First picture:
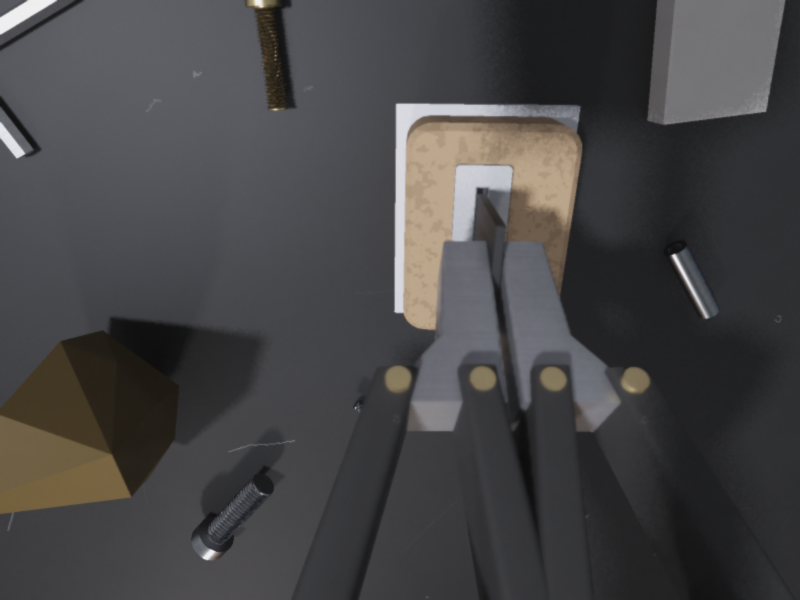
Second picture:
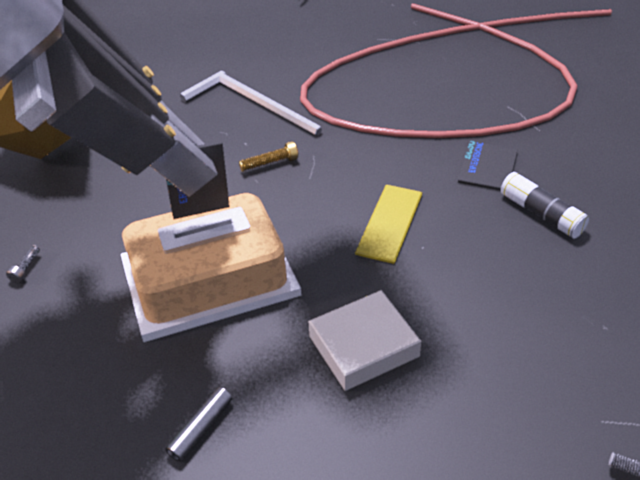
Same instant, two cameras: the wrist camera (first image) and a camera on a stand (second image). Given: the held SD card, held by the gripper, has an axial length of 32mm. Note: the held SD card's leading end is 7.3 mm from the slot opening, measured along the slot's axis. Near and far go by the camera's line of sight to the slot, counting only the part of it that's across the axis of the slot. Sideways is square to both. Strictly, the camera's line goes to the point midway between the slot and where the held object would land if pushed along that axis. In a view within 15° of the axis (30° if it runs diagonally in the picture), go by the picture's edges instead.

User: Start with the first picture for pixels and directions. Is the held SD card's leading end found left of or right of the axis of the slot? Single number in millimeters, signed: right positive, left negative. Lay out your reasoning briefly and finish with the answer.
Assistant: Leading end at [477, 238], slot at [479, 232]
Gap along the axis ≈ 7.3 mm
Pushed straight in, it lands at [475, 230]
Its miss has a component of 3.4 px left
Scale that way ≈ 3.64 px/mm
Offset = 3.4 / 3.64 = 0.9 mm
Answer: -0.9
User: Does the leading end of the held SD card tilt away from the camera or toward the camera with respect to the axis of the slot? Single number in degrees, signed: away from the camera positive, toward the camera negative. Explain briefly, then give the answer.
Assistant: If it were straight, the held SD card would be seen about 20° from end-on
It's seen about 18° from end-on
Its back end leans 20 - 18 = 2° toward the camera, so its leading end points away from the camera
Answer: +2
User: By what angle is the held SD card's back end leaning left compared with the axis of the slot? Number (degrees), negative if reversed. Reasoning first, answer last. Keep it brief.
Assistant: Leading end at [477, 238]
30 mm back along its center line: [494, 277]
If it were straight, that would be at [493, 283]
The difference has a component of 2.8 px right
At about 4.71 px/mm, that's 2.8 / 4.71 = 0.6 mm
Its back end leans asin(0.6 / 30) = 1° that way, so its leading end points left
Answer: -1
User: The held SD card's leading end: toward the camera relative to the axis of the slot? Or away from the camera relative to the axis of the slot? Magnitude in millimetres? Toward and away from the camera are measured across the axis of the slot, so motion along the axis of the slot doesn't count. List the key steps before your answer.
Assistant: The first picture: leading end at [477, 238], slot at [479, 232]
The second picture: leading end at [201, 212], slot at [203, 228]
Let g be the gap along the axis, d the offset away from the first picture's camera, and s the offset to the right in the first picture
s ≈ -0.9 mm
In the first picture it looks 1.5 mm out along the axis: 0.33 g + 0.94 d + 0.01 s = 1.5
In the second picture it looks 6.5 mm out along the axis: 0.78 g - 0.3 d - 0.55 s = 6.5
Solving: g = 7.3 mm, d = -1.0 mm
Answer: 1.0 mm toward
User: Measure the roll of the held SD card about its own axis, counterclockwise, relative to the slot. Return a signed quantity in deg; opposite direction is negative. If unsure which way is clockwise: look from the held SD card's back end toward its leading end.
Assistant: -1
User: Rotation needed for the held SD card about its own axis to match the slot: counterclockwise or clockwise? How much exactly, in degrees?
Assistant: 1 degree counterclockwise
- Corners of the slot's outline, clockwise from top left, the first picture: [477, 188], [488, 188], [481, 273], [470, 273]
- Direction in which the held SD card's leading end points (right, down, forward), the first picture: [0.02, -0.39, 0.92]
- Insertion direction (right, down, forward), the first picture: [0.02, -0.43, 0.90]
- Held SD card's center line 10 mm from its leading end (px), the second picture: [198, 193]
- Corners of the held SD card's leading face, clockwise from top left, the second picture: [172, 217], [228, 205], [230, 207], [173, 220]
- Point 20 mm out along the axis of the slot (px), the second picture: [195, 190]
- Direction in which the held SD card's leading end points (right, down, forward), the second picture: [0.02, 0.76, 0.64]
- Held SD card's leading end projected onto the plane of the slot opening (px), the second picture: [204, 226]
